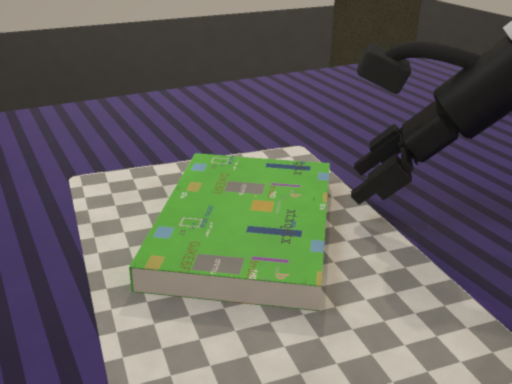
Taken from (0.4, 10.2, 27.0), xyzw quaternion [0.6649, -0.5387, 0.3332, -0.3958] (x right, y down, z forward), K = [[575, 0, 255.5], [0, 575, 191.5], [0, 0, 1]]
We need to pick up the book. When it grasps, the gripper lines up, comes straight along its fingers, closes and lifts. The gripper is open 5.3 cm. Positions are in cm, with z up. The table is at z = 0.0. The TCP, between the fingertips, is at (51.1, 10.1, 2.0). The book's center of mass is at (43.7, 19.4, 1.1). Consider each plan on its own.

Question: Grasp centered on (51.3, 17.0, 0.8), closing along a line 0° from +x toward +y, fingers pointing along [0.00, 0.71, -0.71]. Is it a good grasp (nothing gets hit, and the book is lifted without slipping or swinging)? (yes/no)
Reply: no

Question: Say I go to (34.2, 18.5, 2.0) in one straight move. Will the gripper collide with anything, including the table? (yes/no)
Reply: yes
